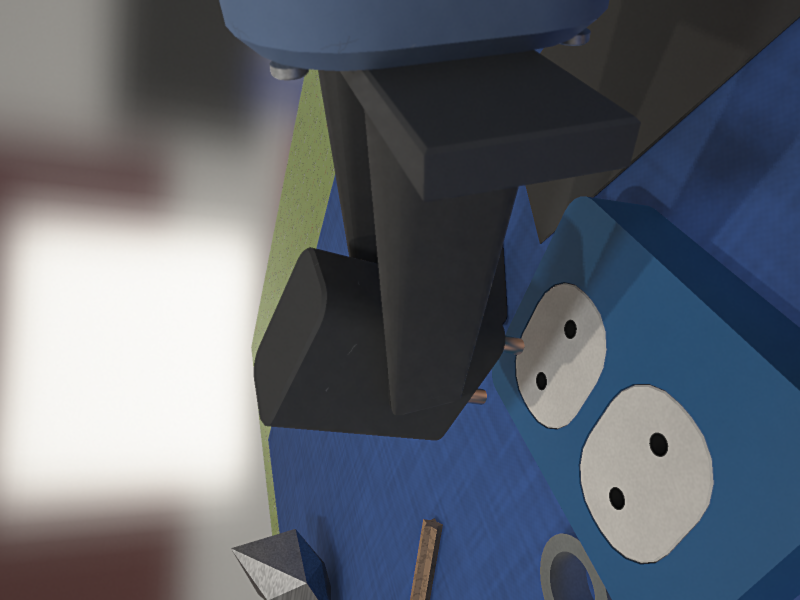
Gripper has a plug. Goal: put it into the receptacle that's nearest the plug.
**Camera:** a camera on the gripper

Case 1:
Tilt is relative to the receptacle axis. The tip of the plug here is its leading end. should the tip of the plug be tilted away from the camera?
no

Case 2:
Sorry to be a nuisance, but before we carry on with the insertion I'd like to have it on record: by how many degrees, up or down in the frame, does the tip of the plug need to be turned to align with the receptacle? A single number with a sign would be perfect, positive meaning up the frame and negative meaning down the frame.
+7.1°

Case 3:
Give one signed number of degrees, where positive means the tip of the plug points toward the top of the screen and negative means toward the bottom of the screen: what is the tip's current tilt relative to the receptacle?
-7.1

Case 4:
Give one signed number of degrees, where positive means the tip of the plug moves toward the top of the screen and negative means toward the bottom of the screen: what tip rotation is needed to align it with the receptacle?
7.1

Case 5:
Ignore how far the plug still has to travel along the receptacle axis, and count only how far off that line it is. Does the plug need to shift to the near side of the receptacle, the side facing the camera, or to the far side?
near

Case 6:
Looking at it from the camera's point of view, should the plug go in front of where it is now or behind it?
front

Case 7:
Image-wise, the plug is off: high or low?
Low

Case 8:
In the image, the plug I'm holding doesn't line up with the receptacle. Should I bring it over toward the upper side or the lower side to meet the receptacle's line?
upper

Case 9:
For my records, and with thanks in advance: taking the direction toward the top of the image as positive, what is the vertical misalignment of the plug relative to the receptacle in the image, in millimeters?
-5 mm
